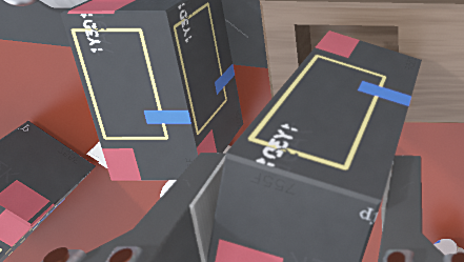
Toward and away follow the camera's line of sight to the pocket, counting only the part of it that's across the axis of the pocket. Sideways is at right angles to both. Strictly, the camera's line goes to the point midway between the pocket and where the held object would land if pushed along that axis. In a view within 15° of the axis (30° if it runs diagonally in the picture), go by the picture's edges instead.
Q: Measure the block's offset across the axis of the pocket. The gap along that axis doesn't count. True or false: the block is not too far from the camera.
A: False
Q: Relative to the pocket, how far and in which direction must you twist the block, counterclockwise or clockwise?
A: Twist it 16.2° counterclockwise.
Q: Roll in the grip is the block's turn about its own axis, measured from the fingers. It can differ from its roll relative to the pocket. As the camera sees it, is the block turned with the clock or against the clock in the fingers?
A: with
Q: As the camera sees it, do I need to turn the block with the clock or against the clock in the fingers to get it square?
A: against
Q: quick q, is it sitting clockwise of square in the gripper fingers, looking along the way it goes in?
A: yes
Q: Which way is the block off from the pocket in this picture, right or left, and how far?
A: Right, 9.0 mm
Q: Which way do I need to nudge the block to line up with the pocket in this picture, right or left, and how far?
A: Left, 9.0 mm
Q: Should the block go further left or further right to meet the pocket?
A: left
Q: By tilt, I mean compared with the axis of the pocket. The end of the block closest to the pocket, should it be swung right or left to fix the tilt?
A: It should be swung left.
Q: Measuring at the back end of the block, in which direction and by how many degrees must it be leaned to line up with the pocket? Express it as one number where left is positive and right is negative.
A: -4.4°
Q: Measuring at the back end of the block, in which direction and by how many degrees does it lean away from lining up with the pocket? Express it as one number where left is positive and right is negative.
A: +4.4°
